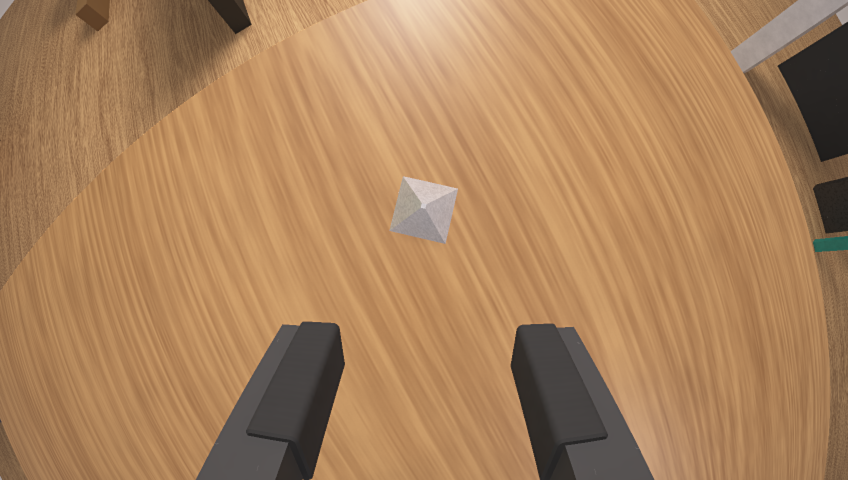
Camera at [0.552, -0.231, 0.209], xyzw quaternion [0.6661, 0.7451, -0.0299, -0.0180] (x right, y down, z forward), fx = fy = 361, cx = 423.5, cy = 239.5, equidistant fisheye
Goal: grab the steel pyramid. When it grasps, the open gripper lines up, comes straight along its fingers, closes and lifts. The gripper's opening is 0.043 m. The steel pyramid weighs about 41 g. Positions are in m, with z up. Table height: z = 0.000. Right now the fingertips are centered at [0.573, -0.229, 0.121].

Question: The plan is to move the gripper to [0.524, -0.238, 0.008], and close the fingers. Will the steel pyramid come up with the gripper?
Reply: No

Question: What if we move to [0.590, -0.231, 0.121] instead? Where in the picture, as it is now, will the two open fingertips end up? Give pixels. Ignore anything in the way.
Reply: [330, 404] and [495, 408]

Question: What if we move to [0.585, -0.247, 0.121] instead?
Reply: [273, 374] and [434, 384]

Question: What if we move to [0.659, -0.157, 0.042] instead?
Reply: [504, 478] and [579, 469]

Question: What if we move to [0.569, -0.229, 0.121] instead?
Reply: [344, 329] and [515, 331]
